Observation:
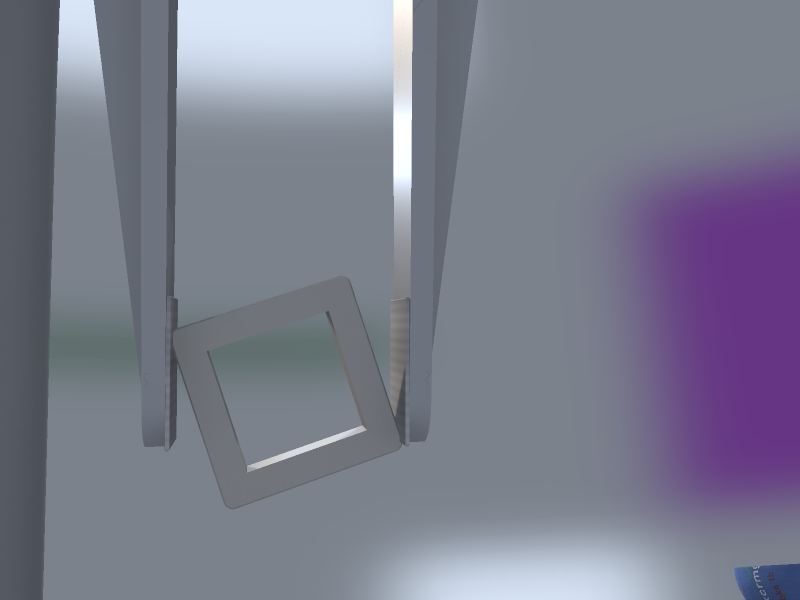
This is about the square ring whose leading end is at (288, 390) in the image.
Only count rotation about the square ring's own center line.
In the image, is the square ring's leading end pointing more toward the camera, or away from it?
Toward

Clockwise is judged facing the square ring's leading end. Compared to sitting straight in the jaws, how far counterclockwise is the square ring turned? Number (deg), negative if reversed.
18
